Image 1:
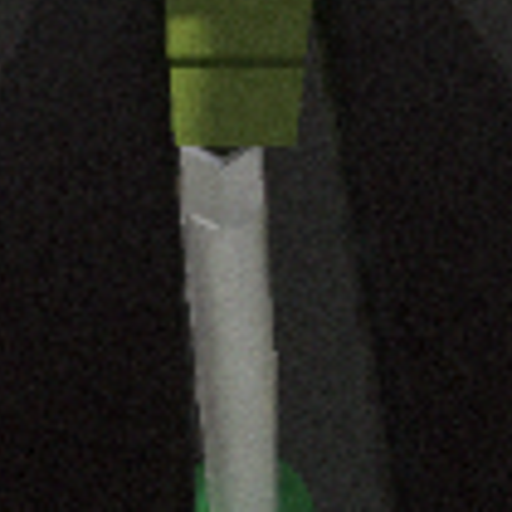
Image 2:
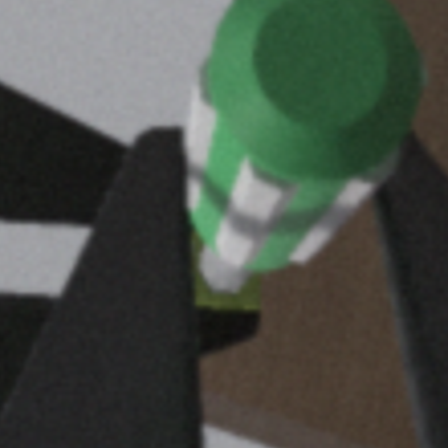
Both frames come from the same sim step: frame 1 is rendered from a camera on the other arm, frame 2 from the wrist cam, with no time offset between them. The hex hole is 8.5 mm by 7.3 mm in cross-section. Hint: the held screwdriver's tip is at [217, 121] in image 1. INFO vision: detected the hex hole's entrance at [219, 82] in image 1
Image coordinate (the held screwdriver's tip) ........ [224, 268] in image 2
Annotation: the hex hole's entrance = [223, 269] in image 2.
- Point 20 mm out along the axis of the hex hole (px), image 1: [209, 221]
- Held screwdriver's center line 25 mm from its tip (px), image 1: [228, 274]
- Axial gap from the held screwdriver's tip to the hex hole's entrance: 0.5 cm
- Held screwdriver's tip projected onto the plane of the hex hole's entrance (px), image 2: [223, 268]
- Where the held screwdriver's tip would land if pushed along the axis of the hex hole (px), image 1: [220, 82]
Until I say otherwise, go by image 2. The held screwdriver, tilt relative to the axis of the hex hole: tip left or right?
Left
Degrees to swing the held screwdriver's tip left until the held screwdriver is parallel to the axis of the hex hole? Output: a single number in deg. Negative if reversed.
-3
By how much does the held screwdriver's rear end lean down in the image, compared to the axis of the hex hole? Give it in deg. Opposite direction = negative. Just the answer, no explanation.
-5
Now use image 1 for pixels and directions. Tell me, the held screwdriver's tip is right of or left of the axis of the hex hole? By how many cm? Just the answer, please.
0.0 cm
